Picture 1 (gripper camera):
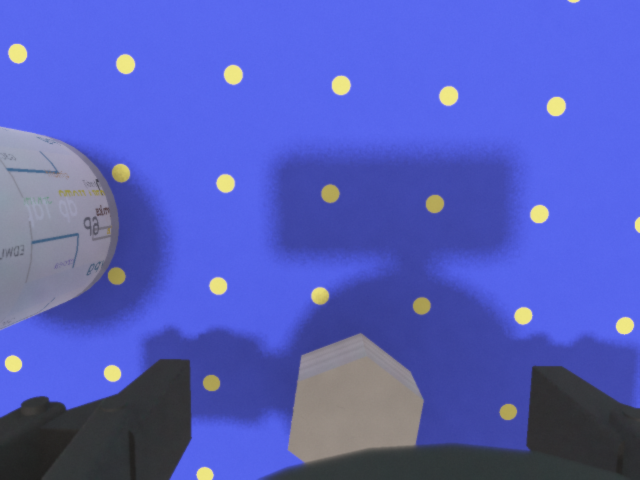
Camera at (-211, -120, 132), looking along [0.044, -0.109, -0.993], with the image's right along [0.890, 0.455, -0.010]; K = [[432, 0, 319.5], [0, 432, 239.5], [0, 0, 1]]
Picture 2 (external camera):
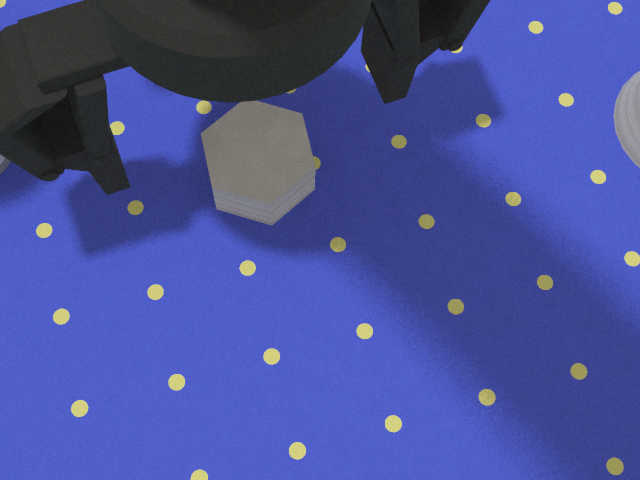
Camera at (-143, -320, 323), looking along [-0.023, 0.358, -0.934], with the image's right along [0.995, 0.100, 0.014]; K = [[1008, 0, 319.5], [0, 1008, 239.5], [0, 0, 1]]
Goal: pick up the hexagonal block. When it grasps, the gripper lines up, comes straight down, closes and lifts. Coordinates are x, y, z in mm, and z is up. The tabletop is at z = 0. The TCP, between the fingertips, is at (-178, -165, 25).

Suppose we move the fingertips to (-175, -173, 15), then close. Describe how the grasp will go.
It's held firmly, and lifts cleanly.

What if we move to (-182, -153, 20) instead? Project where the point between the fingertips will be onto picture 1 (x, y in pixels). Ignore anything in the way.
(363, 351)
